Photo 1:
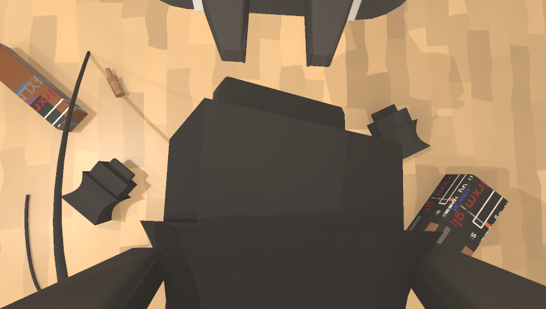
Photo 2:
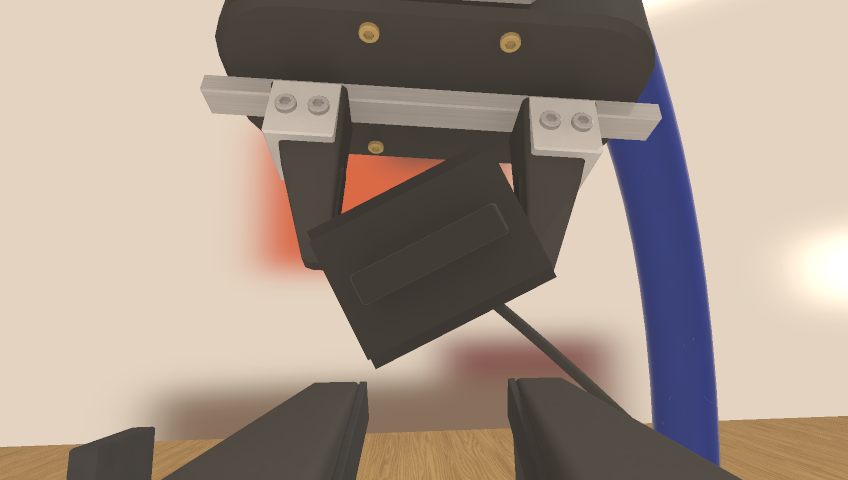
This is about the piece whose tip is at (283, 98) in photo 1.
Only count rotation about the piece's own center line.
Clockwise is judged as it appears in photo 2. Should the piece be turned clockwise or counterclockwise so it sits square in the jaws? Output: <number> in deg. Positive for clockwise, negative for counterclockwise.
30

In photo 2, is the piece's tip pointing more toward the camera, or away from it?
toward
